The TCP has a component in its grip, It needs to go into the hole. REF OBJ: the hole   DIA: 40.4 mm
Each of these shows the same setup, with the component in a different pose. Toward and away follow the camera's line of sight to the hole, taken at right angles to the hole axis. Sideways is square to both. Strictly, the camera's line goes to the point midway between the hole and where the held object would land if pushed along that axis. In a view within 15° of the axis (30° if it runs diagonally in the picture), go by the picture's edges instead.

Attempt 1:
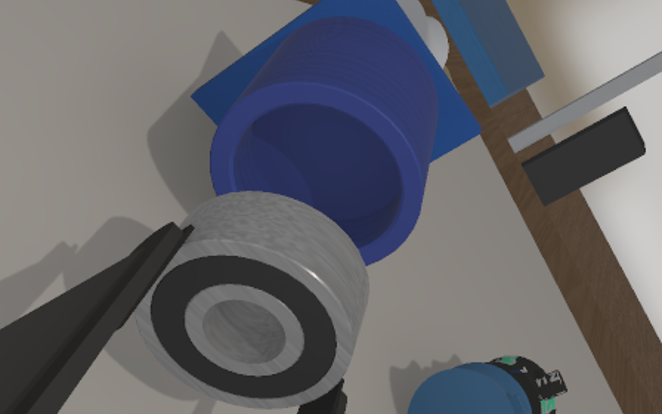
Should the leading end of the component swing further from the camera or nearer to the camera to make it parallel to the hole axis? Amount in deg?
Nearer, 1.1°
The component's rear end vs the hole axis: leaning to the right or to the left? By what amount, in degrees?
Left, 1.6°
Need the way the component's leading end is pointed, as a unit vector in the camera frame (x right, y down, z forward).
[0.04, -0.59, 0.81]

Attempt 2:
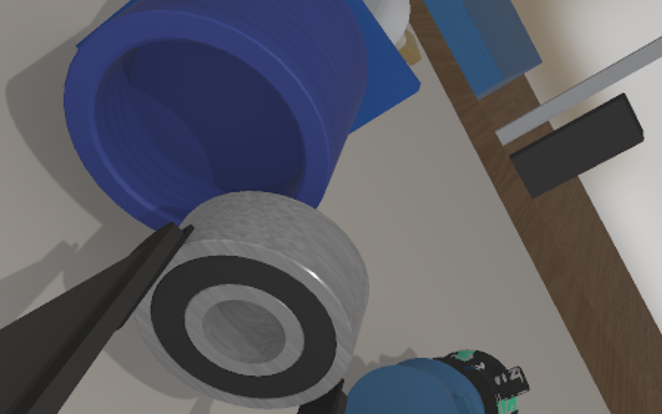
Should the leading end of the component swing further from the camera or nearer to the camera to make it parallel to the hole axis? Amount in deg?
Nearer, 1.6°
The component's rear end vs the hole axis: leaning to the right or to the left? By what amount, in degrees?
Left, 2.1°
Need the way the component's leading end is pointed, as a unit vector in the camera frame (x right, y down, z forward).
[0.04, -0.59, 0.81]

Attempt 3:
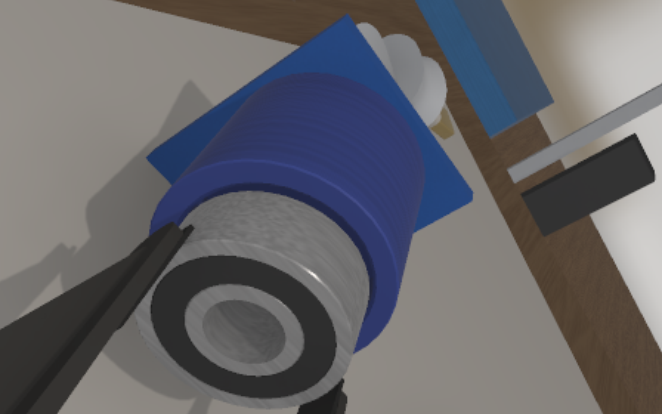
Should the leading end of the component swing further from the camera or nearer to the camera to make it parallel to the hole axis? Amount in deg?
Further, 0.1°
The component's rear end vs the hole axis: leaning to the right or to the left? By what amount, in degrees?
Left, 0.1°
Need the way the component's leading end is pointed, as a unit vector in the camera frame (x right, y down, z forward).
[0.04, -0.59, 0.81]

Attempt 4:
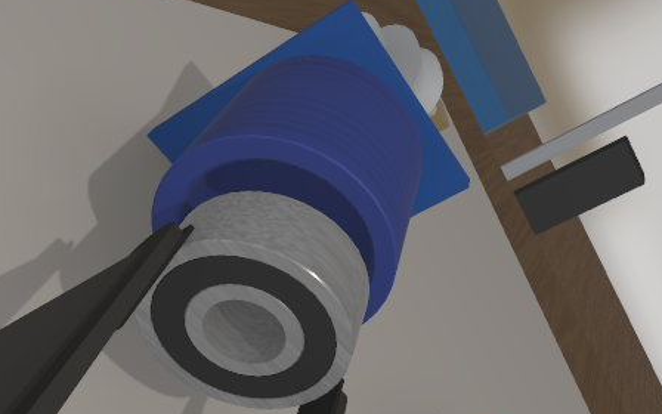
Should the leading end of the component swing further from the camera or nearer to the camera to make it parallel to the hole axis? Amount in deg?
0.0°
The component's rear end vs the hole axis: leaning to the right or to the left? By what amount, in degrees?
0.0°
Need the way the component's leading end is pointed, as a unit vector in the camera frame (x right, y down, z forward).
[0.04, -0.59, 0.81]

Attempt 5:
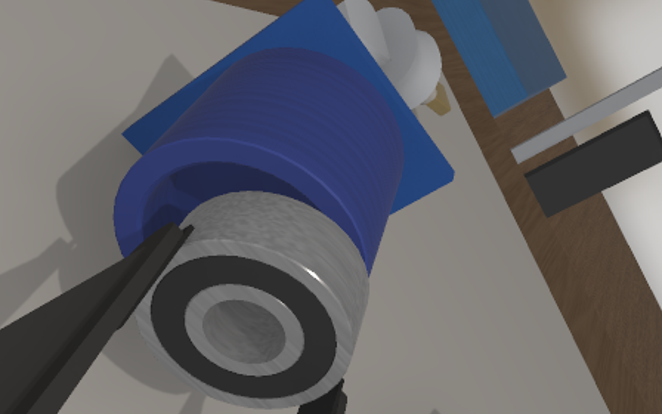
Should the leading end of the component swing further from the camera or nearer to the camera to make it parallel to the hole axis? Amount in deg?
Nearer, 2.2°
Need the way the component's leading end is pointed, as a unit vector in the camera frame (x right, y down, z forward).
[0.04, -0.59, 0.81]

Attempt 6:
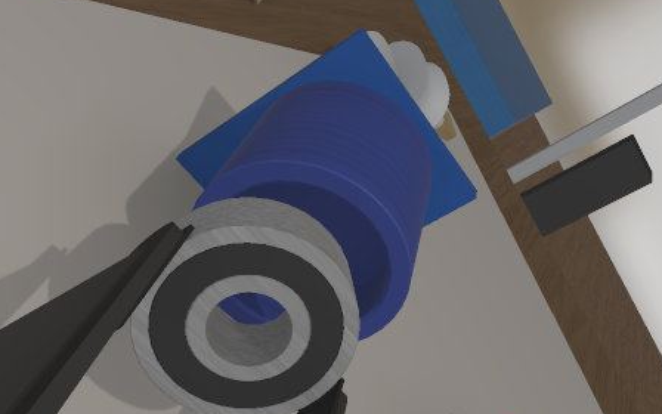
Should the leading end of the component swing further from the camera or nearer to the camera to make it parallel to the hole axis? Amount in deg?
Nearer, 18.1°
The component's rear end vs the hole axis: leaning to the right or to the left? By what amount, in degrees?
Right, 9.2°
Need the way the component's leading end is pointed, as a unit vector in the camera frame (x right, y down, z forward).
[-0.25, -0.40, 0.88]

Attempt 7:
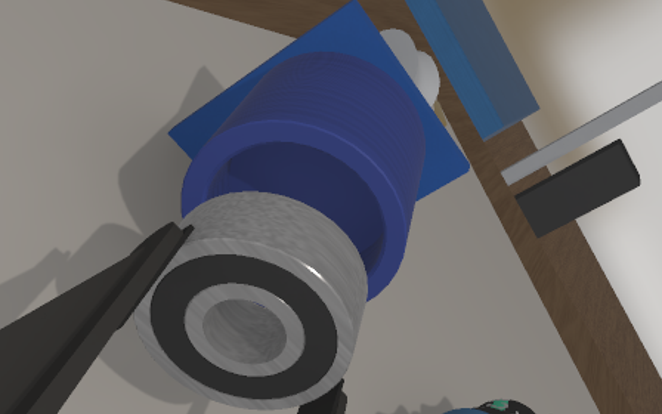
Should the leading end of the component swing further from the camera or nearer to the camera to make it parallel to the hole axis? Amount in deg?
Nearer, 0.5°
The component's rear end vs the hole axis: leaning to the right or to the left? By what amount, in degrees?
Right, 0.5°
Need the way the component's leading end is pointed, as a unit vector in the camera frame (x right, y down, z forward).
[0.01, -0.57, 0.82]

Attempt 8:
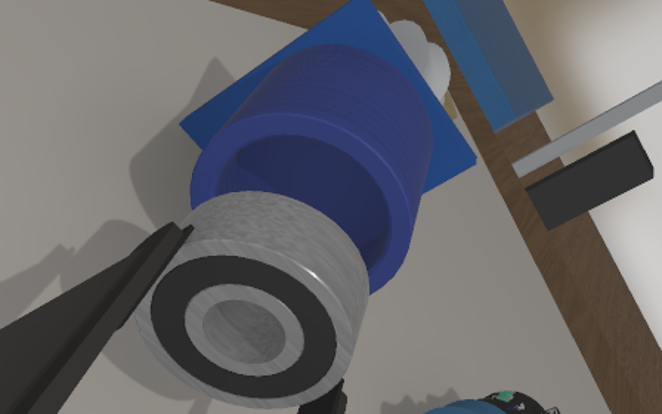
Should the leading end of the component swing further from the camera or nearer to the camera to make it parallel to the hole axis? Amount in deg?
0.0°
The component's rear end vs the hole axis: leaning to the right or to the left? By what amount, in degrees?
0.0°
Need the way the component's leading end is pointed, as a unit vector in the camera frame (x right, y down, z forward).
[0.04, -0.59, 0.81]
